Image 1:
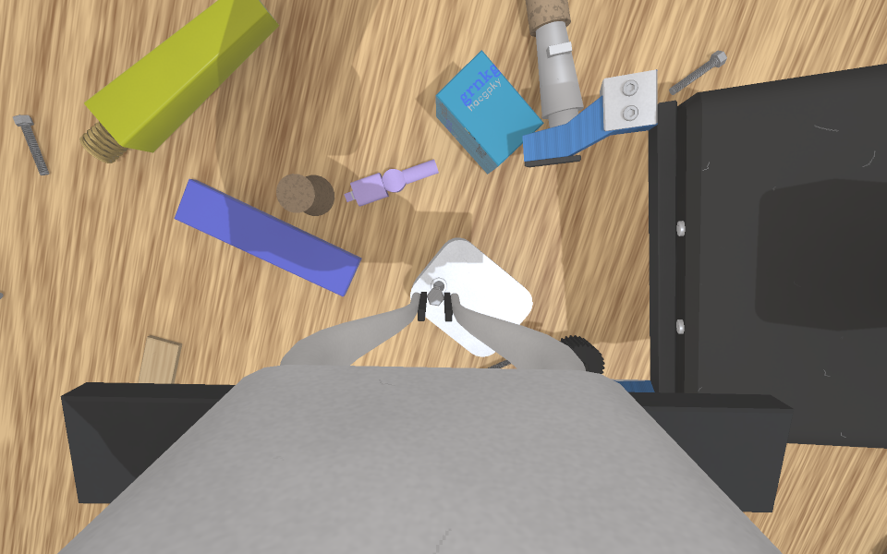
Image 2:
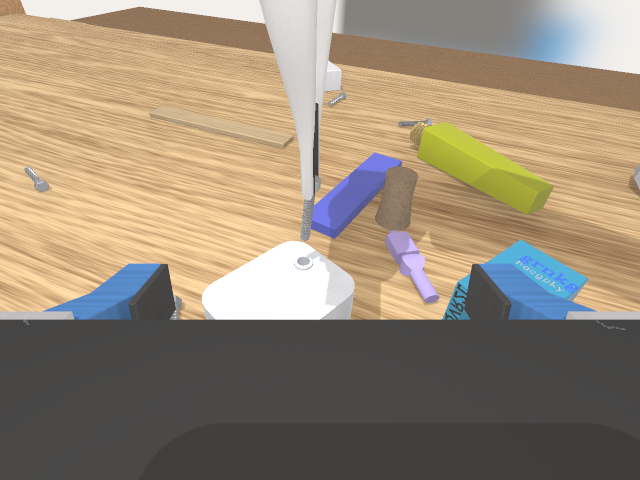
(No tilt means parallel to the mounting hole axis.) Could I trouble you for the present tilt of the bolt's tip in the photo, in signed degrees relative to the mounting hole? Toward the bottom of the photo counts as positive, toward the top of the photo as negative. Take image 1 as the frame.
+5°

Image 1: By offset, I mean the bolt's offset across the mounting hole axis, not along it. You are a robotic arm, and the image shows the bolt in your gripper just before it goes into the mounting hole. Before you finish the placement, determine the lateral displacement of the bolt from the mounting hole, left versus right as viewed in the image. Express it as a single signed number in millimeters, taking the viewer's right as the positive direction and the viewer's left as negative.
-1 mm

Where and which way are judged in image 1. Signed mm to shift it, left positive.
-1 mm
